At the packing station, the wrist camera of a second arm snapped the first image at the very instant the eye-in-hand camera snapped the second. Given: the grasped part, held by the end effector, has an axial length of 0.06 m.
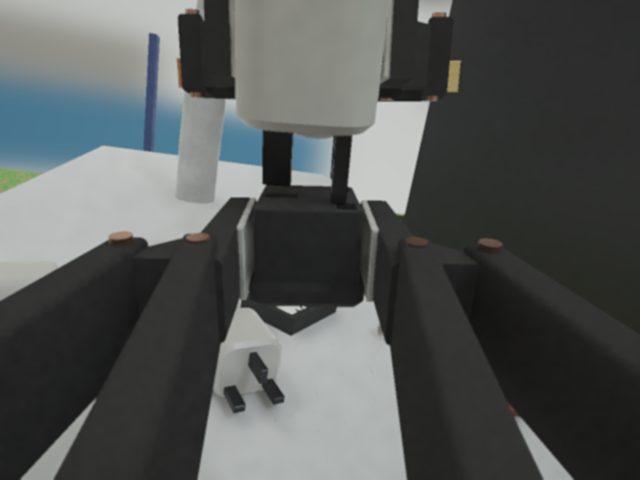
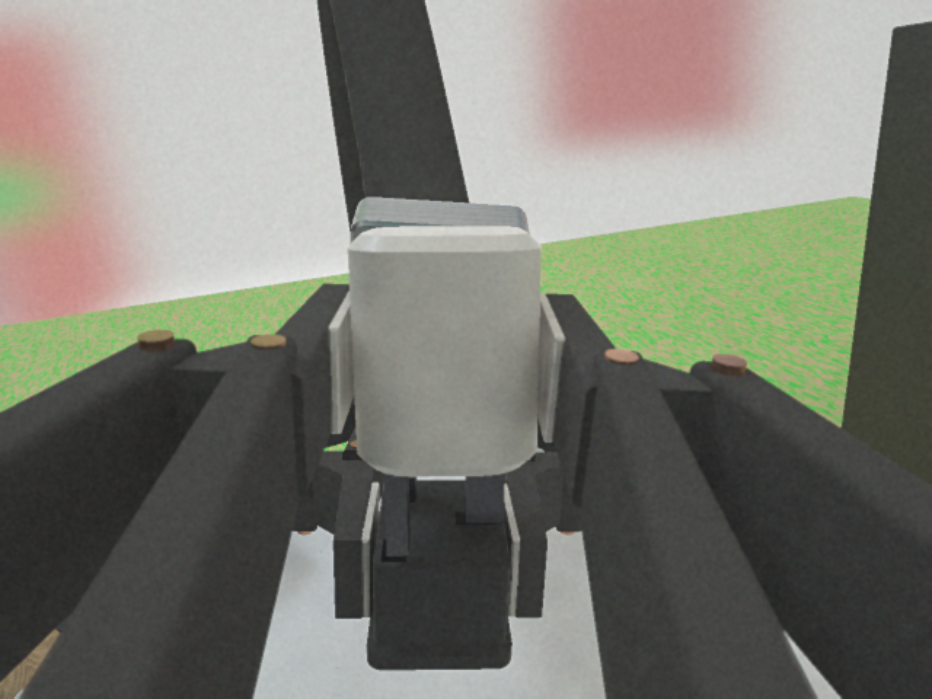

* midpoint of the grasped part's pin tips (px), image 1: (303,186)
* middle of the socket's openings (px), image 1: (308,196)
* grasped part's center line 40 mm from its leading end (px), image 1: (311,28)
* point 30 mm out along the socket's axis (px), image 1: (311,80)
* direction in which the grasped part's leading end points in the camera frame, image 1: [-0.07, 0.91, 0.41]
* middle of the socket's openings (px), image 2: (441,518)
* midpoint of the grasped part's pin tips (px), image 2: (449,520)
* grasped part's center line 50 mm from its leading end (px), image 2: (445,282)
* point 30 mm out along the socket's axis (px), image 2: (444,390)
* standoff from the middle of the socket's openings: 2.0 mm
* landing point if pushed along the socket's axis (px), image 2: (448,528)
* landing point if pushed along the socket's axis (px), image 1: (303,193)
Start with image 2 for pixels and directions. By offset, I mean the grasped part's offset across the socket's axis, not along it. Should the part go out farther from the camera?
Yes
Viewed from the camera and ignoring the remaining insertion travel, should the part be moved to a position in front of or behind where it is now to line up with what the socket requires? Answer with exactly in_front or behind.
behind
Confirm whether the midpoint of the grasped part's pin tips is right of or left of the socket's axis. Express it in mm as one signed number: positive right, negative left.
+1.6
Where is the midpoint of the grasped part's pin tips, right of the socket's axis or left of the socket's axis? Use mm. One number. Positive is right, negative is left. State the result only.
+1.6
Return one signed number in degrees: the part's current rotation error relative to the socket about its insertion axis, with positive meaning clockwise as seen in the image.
2
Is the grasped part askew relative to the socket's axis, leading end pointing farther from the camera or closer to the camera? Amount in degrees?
closer, 6°
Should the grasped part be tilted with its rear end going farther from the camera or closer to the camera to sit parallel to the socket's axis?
closer
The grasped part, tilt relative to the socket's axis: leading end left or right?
right
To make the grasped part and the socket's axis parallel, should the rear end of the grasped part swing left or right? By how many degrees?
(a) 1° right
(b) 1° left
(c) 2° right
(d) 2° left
c
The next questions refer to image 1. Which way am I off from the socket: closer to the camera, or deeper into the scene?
Deeper into the scene.
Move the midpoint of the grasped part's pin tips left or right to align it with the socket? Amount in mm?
right, 1.5 mm
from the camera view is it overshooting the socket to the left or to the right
to the left
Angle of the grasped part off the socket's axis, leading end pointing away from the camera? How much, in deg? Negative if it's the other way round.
+6
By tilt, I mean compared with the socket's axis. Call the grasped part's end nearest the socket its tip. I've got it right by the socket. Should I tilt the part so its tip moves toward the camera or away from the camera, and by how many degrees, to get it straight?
Tip toward the camera, 6°
